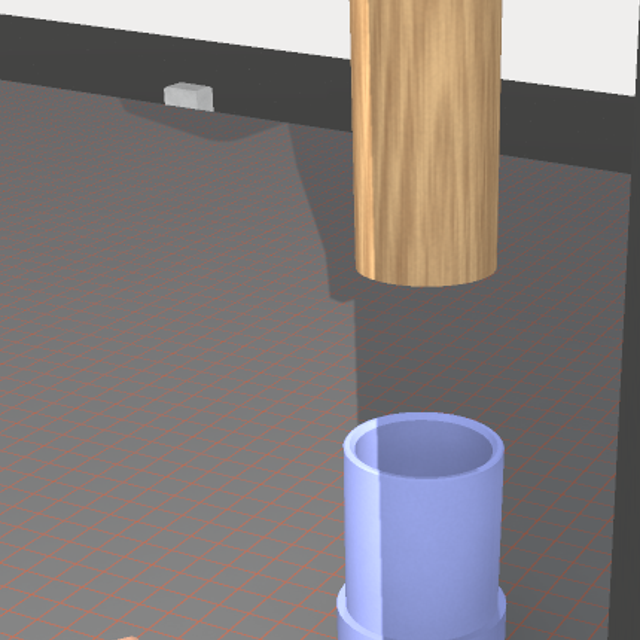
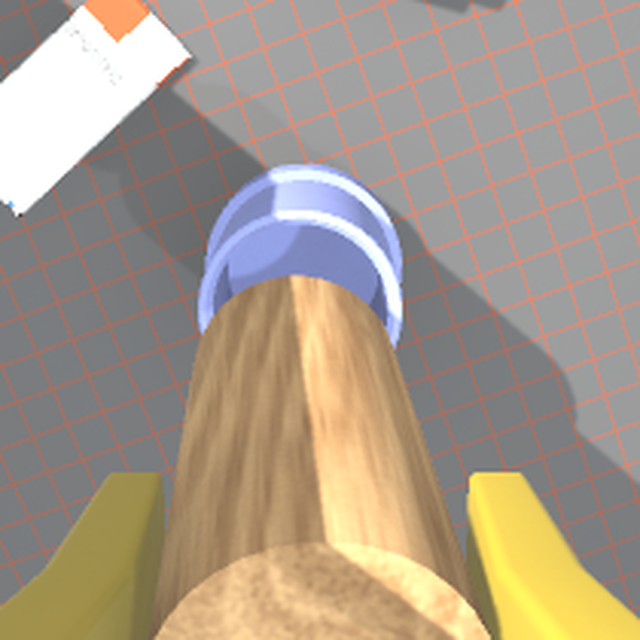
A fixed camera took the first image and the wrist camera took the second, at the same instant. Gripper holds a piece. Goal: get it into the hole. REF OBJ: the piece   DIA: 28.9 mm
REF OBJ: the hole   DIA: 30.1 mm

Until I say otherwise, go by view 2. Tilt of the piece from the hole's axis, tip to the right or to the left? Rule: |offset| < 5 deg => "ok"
ok
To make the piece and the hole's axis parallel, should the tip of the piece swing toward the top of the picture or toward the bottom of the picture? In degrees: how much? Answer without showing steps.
down, 1.2 deg
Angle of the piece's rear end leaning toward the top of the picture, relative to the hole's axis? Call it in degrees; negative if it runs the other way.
-1.2
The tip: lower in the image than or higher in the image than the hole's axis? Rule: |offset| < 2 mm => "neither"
neither
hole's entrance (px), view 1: (423, 444)
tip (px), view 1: (426, 265)
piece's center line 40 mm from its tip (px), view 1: (425, 62)
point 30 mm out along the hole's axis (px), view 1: (425, 312)
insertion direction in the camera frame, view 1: [-0.03, 0.87, 0.49]
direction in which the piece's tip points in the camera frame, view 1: [-0.01, 0.89, 0.45]
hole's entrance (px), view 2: (300, 311)
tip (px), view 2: (295, 375)
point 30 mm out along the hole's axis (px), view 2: (296, 357)
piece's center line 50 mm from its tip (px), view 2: (305, 509)
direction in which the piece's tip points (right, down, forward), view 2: [-0.04, -0.28, 0.96]
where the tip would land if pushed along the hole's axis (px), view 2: (300, 312)
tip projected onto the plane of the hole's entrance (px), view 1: (423, 444)
